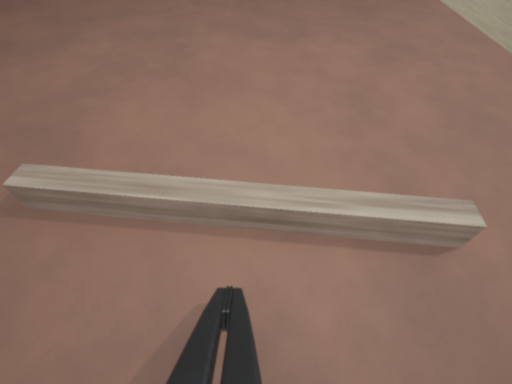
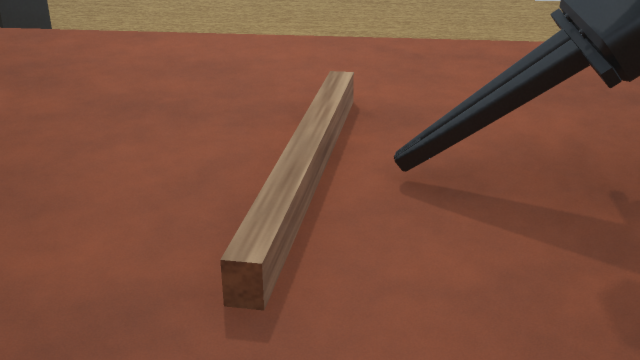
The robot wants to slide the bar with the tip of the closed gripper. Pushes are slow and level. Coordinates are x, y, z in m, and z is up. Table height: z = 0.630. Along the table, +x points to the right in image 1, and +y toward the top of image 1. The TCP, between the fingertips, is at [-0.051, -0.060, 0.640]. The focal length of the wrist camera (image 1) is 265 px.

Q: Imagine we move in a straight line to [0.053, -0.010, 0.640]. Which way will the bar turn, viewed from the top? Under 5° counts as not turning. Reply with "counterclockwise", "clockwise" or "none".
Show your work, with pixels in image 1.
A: The push goes from [229, 294] to [408, 210].
In image 1, it goes mostly right.
The center of mass is at [238, 205].
The push's line passes below the center of mass.
Pushing right, below the center of mass, turns it counterclockwise.
Answer: counterclockwise
